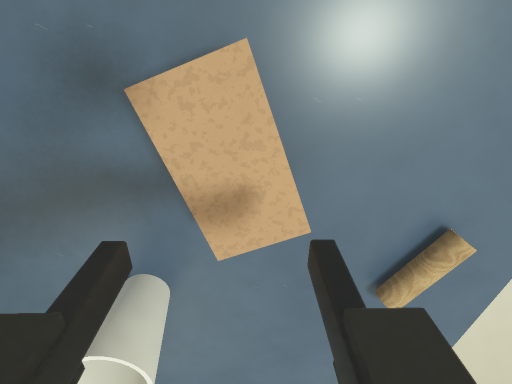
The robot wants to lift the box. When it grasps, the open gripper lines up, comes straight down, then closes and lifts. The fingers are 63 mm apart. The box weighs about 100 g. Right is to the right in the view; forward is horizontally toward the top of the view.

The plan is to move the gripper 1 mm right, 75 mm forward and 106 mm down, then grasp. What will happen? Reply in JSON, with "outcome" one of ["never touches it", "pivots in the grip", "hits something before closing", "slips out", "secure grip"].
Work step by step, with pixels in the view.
Open fingertips: (176, 32) and (284, 33)
Their height above the table: 15 mm
Way in: clear.
The fingers overlap it by 47 mm from their tips.
They meet a corner or a slope.
That's too steep for friction to hold.
Answer: {"outcome": "slips out"}
